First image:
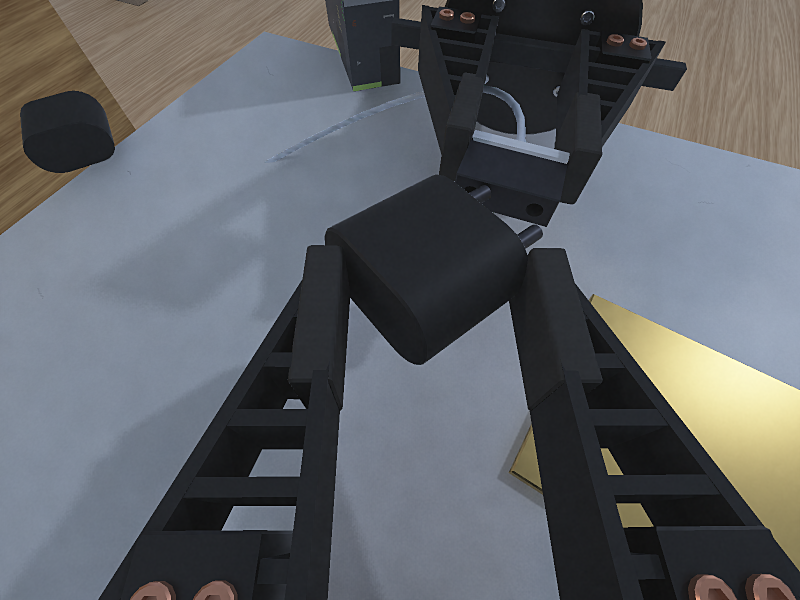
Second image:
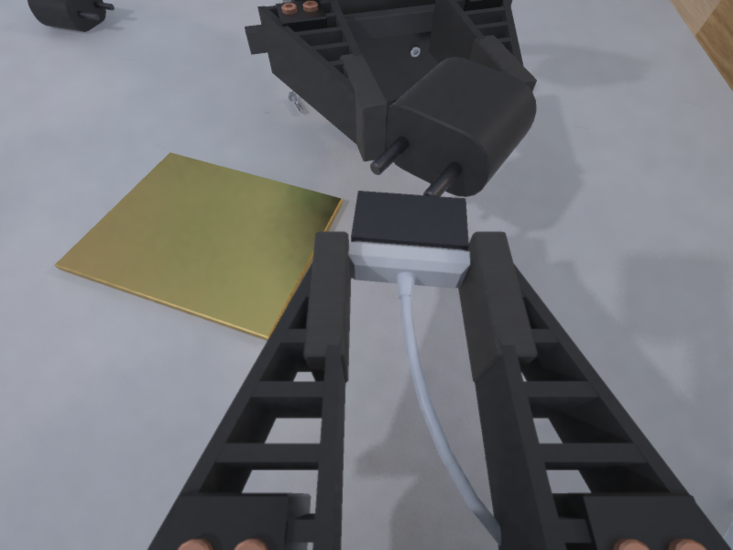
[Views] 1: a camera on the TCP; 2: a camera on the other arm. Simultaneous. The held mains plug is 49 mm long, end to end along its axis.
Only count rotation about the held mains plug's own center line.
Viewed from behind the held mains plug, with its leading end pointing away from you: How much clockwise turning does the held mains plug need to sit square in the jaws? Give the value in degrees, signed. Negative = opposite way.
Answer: -2
